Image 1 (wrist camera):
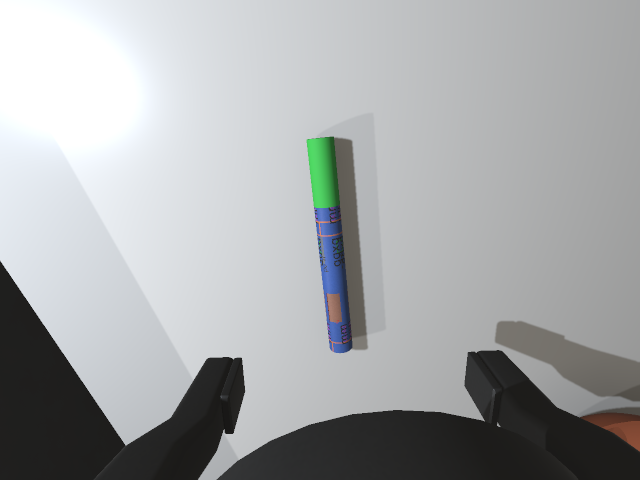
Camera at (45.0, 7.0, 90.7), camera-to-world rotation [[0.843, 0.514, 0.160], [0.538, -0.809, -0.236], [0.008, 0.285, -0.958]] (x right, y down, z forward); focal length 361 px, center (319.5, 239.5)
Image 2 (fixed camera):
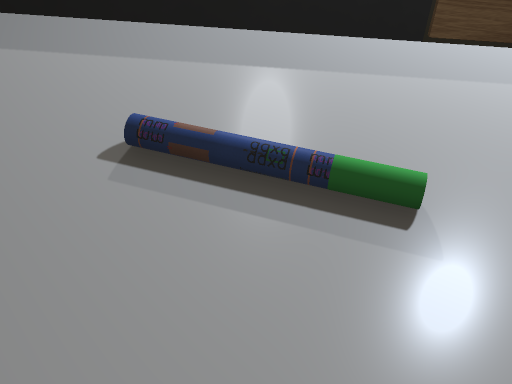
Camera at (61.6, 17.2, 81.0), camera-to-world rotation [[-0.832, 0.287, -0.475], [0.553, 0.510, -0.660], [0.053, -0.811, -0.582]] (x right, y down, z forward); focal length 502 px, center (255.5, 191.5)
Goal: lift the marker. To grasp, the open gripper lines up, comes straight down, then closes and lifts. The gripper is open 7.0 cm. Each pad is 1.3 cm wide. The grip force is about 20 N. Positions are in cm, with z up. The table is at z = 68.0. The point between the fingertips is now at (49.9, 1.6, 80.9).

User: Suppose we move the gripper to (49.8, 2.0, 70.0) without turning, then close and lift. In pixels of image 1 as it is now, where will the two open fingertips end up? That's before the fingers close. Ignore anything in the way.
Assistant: (281, 252) and (397, 249)

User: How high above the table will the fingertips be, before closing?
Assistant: 2.0 cm

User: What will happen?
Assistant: The fingers miss it, and close on air.

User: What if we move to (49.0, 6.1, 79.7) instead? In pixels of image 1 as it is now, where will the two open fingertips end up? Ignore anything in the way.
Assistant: (298, 235) and (520, 229)

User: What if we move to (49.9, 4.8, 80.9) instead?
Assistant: (297, 294) and (534, 288)

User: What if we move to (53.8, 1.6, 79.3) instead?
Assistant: (344, 393) and (529, 388)
